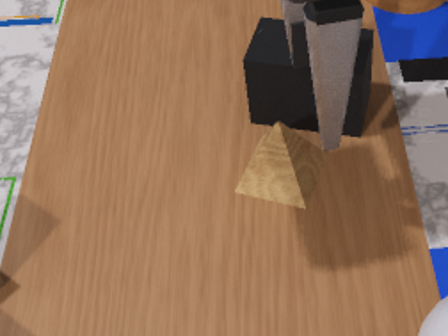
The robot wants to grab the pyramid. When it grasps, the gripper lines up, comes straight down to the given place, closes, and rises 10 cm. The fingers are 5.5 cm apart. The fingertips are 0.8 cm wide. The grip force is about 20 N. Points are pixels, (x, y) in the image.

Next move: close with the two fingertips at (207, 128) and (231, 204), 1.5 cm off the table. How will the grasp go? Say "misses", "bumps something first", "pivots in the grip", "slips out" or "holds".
misses
